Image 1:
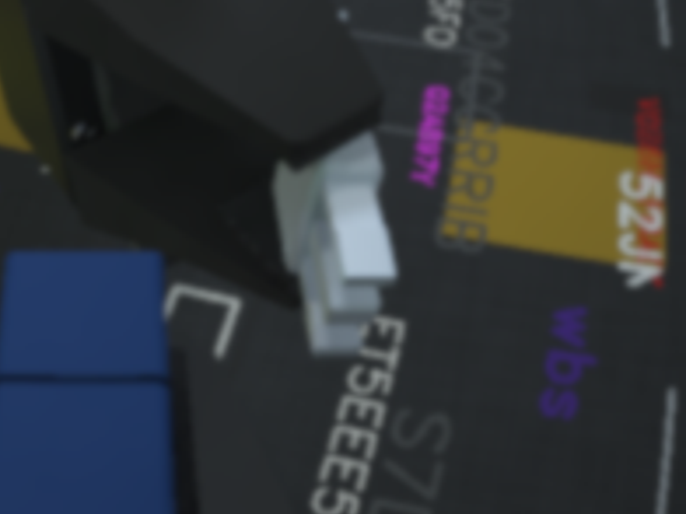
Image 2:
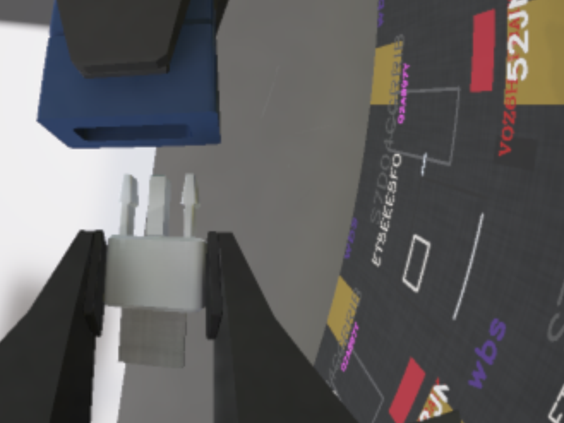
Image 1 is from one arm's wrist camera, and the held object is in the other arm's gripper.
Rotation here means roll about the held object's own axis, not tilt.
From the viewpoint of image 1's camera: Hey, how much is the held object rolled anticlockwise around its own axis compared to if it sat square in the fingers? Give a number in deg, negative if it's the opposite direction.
-12
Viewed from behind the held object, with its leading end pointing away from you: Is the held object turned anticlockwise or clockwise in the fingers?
Anticlockwise
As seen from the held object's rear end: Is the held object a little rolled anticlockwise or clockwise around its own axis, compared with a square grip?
Anticlockwise
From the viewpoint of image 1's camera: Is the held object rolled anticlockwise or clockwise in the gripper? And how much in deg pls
Clockwise, 12°
